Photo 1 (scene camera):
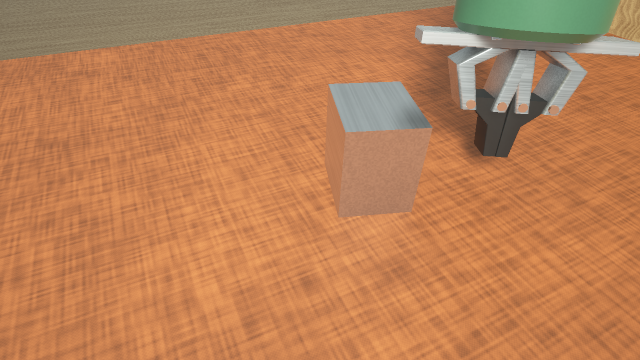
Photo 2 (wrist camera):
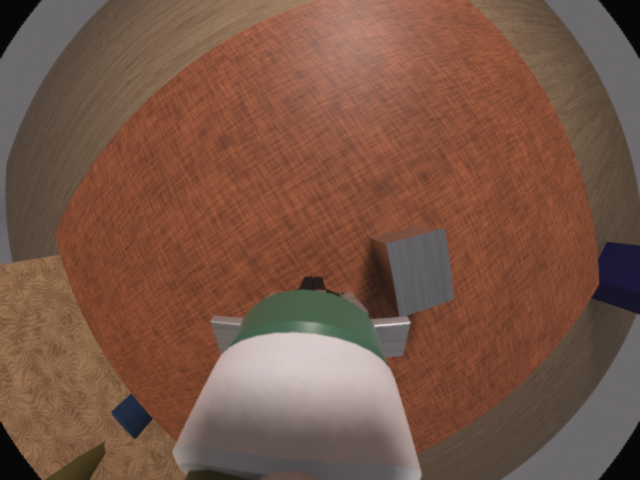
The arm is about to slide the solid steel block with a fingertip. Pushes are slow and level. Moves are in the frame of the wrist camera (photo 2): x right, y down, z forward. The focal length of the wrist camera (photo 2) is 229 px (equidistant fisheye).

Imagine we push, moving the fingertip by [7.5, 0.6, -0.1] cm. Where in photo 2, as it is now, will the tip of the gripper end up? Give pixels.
[412, 294]

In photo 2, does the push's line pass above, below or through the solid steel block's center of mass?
Below it

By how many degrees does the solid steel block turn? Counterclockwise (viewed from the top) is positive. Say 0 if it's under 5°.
57

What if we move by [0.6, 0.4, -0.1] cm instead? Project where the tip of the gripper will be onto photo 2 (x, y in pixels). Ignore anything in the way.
[321, 293]
